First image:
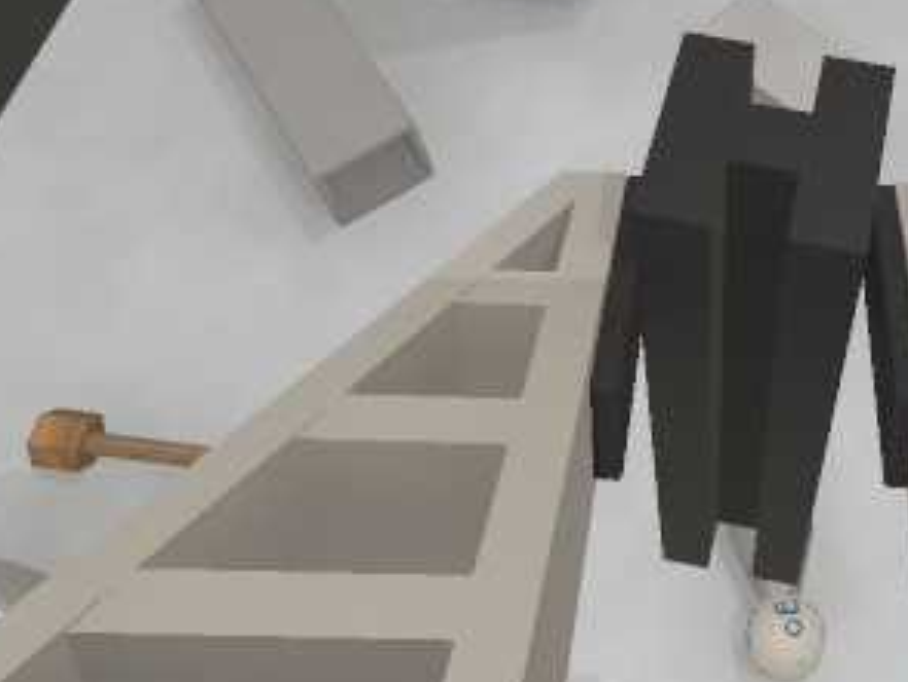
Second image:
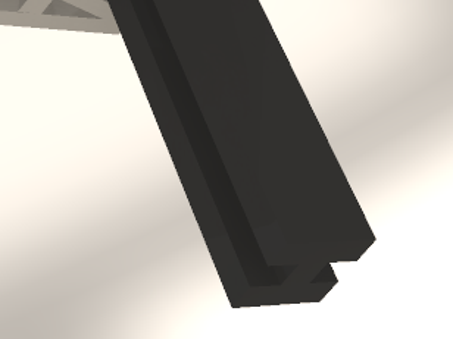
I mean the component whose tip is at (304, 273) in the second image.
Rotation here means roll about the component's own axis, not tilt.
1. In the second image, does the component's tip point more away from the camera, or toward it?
toward
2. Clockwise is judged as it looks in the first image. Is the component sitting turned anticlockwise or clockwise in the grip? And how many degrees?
9 degrees clockwise
